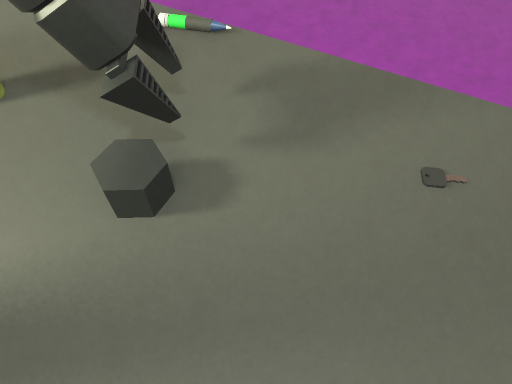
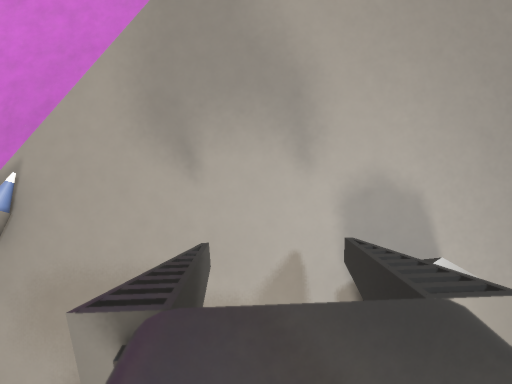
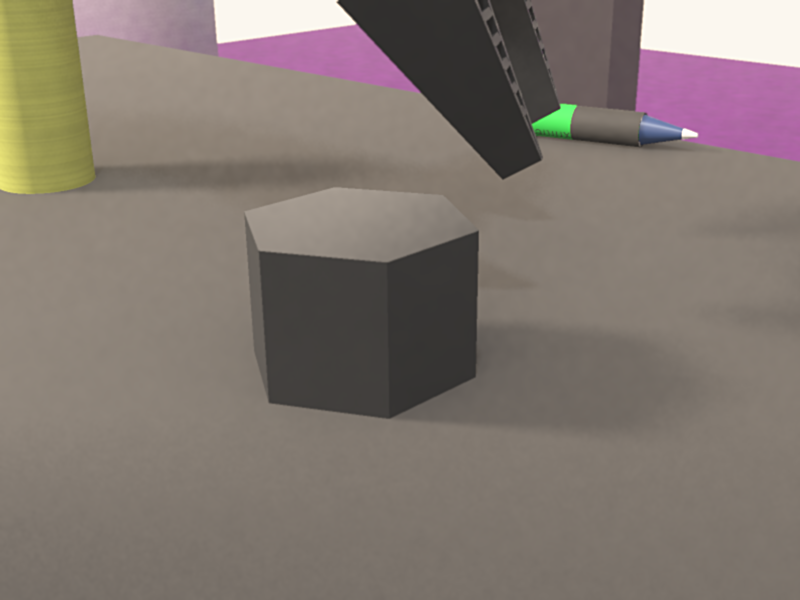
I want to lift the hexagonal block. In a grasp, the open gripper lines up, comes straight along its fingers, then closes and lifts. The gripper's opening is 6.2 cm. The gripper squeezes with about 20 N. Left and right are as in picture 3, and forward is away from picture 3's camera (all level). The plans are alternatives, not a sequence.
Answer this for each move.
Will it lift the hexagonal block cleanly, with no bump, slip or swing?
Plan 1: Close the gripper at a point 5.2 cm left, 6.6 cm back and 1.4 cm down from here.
Yes.
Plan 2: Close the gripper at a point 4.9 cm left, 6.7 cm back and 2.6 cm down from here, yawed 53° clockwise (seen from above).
Yes.
